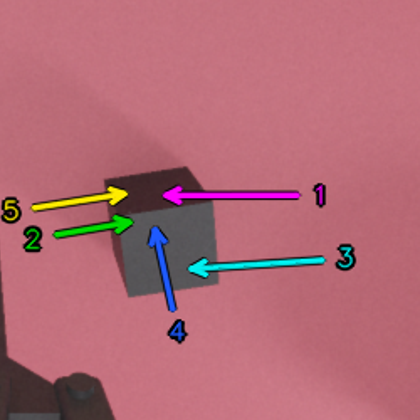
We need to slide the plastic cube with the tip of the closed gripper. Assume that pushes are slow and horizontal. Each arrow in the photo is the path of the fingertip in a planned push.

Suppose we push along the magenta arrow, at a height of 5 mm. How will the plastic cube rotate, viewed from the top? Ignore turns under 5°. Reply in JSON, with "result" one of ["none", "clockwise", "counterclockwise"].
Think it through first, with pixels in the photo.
The push goes from (297, 195) to (165, 195).
In the photo, it goes mostly left.
The center of mass is at (158, 229). Projected to the push's height, it's at (151, 215).
The push's line passes above the center of mass.
Pushing left, above the center of mass, turns it counterclockwise.
Answer: {"result": "counterclockwise"}
